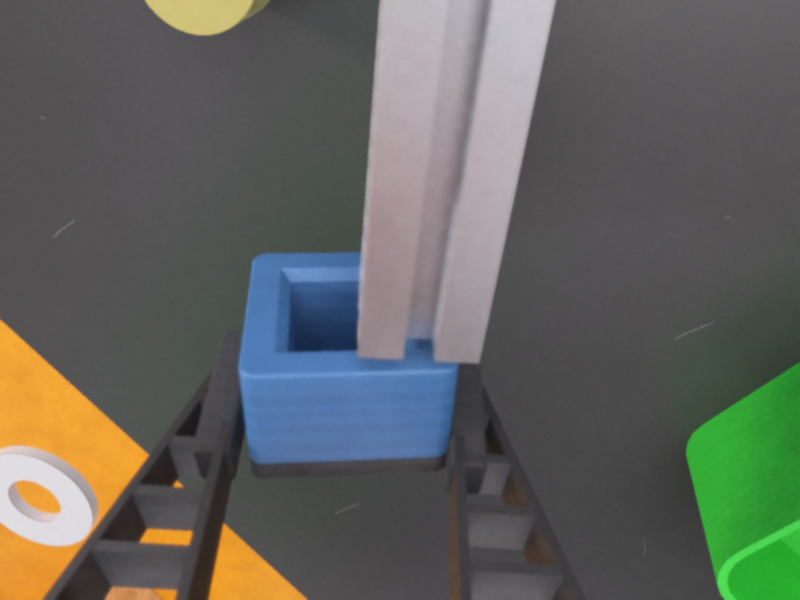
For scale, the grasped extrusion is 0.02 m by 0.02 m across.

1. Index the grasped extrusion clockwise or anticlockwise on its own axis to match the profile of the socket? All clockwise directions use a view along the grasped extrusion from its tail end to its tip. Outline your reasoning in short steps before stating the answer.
Across its tip, its midline runs from [358, 319] to [472, 325]
Matched to the socket, that would run from [358, 321] to [471, 323]
So it's rolled about 3° clockwise
=> Anticlockwise

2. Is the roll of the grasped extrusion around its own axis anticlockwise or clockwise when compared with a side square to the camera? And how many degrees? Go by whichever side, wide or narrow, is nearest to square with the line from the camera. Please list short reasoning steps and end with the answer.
Across its tip, its midline runs from [358, 319] to [472, 325]
Square to the camera, that would run from [359, 314] to [472, 330]
So it's rolled about 8° anticlockwise
=> 8 degrees anticlockwise

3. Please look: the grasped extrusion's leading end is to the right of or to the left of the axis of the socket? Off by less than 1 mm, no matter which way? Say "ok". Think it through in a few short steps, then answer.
Tip at [415, 322], socket at [347, 306]
Gap along the axis ≈ 1.7 mm
Pushed straight in, it lands at [415, 329]
Its miss has a component of 68.6 px to the right
Scale that way ≈ 5.59 px/mm
Offset = 68.6 / 5.59 = 12.3 mm
=> Right

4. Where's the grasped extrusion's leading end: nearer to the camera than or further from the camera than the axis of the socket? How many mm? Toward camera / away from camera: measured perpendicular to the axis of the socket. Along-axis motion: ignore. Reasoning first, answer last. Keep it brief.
Tip at [415, 322], socket at [347, 306]
Gap along the axis ≈ 1.7 mm
Pushed straight in, it lands at [415, 329]
Its miss has a component of 21.4 px nearer to the camera
Scale that way ≈ 3.46 px/mm
Offset = 21.4 / 3.46 = 6.2 mm
=> 6.2 mm nearer
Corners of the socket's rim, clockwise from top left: [290, 273], [399, 272], [410, 342], [286, 345]
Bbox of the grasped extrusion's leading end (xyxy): [357, 285, 479, 363]
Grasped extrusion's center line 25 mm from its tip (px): [432, 195]
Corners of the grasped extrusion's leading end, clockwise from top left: [359, 285], [466, 291], [479, 363], [357, 357]
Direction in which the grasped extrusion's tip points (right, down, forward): [-0.09, 0.80, 0.59]
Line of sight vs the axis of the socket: 53 degrees
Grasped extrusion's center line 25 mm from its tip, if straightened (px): [424, 195]
